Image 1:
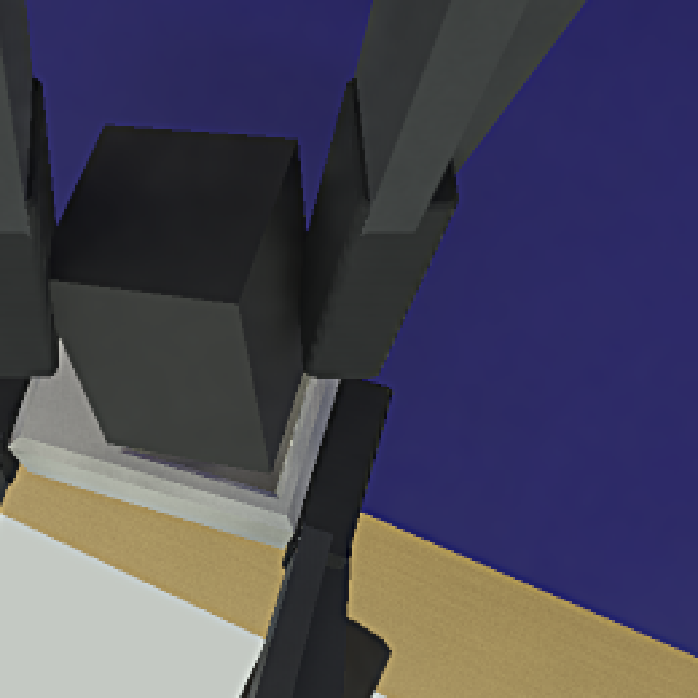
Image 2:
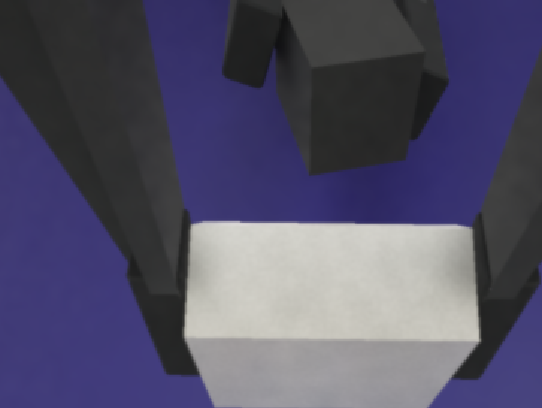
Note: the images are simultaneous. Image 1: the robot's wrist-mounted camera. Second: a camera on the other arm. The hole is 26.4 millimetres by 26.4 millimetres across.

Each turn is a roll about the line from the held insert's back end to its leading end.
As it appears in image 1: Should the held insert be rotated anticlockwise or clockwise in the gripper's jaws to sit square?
Anticlockwise
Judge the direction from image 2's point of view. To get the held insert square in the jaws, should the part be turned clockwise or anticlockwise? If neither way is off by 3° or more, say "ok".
Clockwise
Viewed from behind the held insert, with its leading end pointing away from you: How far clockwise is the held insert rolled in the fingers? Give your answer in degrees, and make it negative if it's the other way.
19
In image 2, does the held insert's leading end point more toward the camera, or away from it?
Toward
